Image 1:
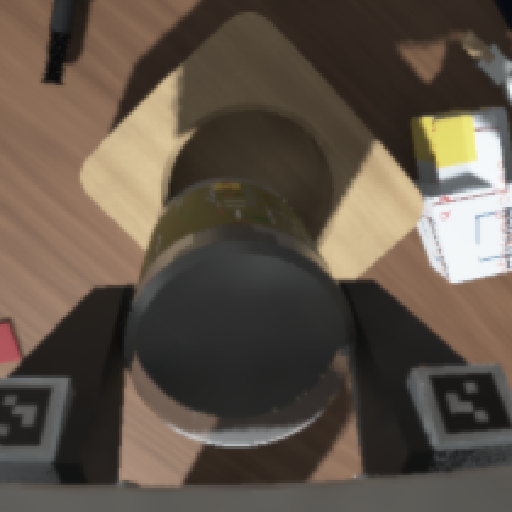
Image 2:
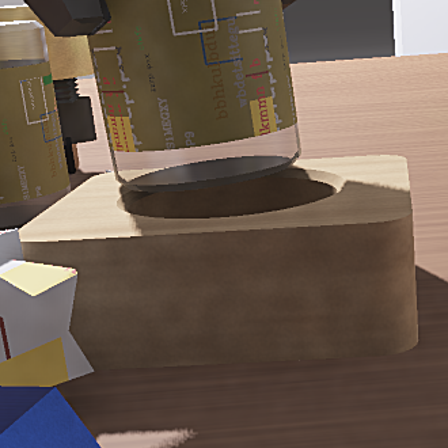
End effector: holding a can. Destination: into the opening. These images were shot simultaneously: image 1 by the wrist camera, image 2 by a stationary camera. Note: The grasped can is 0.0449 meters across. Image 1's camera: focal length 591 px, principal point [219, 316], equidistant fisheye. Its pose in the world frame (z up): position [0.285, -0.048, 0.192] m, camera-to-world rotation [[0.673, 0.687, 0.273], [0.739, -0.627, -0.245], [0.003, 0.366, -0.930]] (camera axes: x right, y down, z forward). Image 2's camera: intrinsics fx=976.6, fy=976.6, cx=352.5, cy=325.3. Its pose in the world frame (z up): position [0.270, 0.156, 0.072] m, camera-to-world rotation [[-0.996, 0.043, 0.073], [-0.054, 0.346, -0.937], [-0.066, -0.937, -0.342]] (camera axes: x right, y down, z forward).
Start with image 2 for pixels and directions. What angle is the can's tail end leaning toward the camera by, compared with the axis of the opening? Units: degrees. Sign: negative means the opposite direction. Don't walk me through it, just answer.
-1

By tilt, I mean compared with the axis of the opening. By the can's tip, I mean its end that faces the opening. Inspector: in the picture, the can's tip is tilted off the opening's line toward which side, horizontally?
Right

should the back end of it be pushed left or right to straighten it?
right

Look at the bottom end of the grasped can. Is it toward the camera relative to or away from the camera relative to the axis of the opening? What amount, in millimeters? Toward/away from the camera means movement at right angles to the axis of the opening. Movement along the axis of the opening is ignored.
away, 18 mm
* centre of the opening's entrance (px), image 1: [251, 193]
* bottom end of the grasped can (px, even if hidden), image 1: [227, 252]
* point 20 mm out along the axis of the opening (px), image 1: [256, 207]
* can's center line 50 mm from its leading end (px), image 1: [237, 327]
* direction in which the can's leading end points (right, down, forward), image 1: [-0.03, -0.41, 0.91]
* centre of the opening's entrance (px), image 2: [232, 190]
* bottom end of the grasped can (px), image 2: [210, 172]
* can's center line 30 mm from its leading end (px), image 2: [189, 44]
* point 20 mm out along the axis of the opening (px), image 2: [222, 100]
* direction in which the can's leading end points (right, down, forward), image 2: [0.12, 0.94, 0.33]
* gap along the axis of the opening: 1 mm
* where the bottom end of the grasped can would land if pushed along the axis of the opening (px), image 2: [211, 177]
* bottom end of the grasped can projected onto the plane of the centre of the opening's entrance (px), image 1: [227, 251]

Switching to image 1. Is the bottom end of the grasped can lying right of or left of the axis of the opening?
left

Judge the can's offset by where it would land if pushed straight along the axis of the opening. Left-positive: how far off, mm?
7 mm
